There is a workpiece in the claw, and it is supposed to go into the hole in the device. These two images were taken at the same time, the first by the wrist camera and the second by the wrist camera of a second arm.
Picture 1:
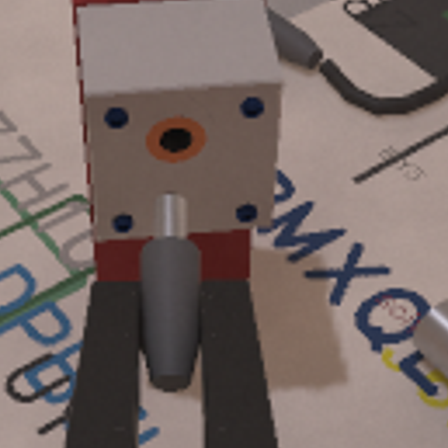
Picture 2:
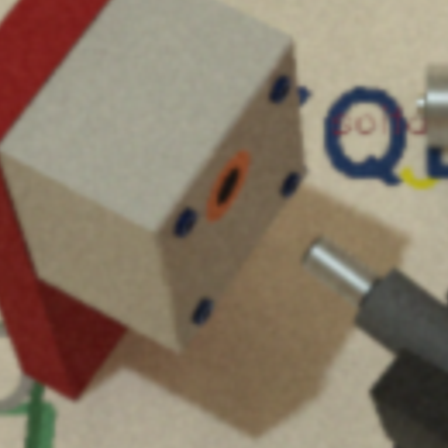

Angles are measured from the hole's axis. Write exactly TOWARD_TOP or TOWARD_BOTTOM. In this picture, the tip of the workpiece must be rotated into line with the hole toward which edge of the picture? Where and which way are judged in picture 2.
TOWARD_BOTTOM

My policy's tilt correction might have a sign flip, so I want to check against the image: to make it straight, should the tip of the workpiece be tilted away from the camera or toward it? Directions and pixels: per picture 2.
The tip should be tilted away from the camera.

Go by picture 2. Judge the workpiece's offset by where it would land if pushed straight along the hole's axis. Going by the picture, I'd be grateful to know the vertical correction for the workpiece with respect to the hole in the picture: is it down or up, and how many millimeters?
Up, 2 mm

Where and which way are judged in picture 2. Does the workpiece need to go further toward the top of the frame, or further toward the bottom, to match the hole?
Further toward the top

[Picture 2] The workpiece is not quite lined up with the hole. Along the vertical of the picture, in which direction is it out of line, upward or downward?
Downward
